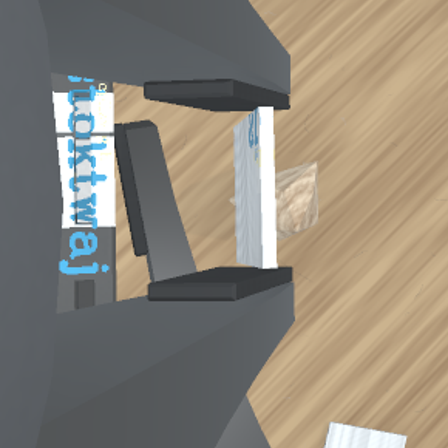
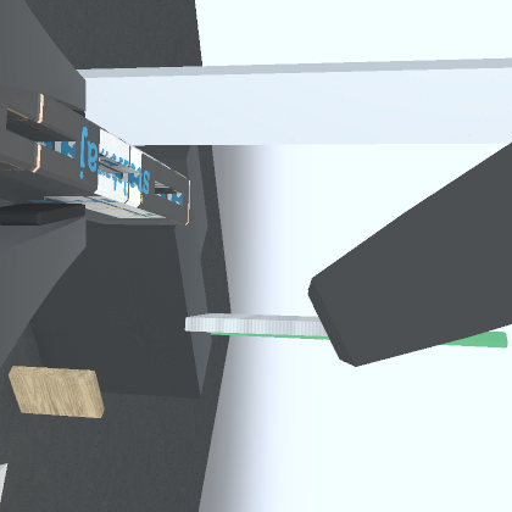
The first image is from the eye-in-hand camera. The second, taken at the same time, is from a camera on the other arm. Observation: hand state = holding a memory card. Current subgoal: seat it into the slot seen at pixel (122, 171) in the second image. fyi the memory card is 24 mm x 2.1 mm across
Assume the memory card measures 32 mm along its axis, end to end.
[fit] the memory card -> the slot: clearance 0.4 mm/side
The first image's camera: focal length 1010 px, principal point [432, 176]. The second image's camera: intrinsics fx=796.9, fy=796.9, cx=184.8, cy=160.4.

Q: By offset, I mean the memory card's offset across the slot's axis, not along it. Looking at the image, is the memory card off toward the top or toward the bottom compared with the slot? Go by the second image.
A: It's off toward the bottom of the image.
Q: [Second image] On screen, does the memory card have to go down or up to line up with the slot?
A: Up
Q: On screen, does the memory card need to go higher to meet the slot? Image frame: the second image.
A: Yes
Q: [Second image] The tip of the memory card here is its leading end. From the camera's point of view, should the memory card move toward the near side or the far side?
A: Toward the far side.
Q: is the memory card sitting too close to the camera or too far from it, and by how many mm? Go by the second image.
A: too close to the camera, 9 mm
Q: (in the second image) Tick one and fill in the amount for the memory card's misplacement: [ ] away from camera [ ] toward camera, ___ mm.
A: Toward camera, 9 mm
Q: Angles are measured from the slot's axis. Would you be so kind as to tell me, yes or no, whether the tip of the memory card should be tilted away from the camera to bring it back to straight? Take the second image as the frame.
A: Yes
